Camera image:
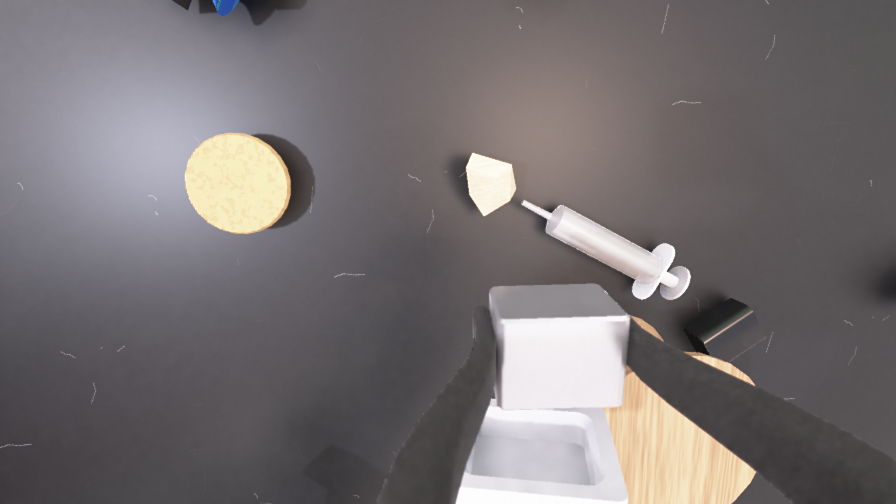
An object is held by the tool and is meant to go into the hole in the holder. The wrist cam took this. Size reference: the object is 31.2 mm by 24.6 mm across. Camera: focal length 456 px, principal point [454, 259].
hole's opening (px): [530, 440]
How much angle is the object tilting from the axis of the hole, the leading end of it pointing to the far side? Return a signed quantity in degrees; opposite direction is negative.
0
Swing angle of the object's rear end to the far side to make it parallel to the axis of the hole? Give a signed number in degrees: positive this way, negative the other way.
0
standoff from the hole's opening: 15.7 mm
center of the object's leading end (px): [550, 383]
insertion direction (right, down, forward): [0.03, 0.96, 0.28]
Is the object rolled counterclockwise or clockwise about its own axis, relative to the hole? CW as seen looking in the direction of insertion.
counterclockwise
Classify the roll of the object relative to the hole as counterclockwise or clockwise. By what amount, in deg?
counterclockwise, 9°
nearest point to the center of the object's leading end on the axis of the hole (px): [531, 390]
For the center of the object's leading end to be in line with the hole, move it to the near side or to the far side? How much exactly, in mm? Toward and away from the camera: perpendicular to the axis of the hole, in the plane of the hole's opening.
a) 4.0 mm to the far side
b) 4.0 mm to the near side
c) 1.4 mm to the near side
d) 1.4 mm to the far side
b
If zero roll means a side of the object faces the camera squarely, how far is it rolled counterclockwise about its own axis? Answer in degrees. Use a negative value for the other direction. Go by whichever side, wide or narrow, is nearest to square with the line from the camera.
13
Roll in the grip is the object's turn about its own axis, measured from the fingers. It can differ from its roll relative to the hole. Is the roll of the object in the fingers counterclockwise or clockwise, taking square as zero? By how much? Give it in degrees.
0°
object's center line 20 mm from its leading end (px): [553, 314]
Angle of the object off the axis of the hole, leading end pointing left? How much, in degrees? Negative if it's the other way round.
0
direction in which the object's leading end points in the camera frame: [0.03, 0.96, 0.28]
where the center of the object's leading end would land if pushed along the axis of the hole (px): [548, 433]
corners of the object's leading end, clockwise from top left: [491, 363], [592, 360], [621, 407], [500, 410]
